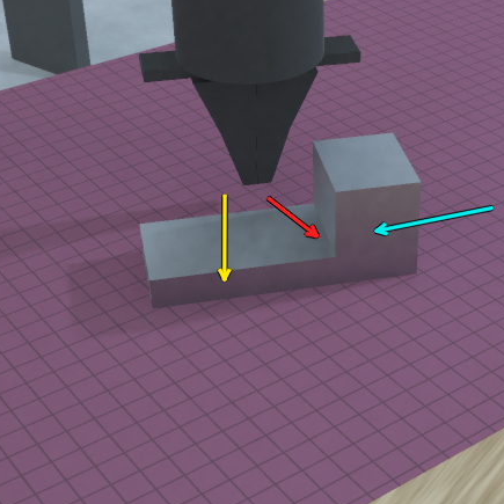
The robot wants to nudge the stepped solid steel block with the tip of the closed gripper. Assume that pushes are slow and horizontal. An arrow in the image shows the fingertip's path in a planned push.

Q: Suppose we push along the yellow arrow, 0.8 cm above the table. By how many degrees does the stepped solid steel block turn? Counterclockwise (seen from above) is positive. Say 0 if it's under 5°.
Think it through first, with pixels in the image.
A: The push goes from [224, 195] to [224, 279].
In the image, it goes mostly down.
The center of mass is at [313, 225]. Projected to the push's height, it's at [313, 244].
The push's line passes left of the center of mass.
Pushing down, left of the center of mass, turns it counterclockwise.
Answer: 40
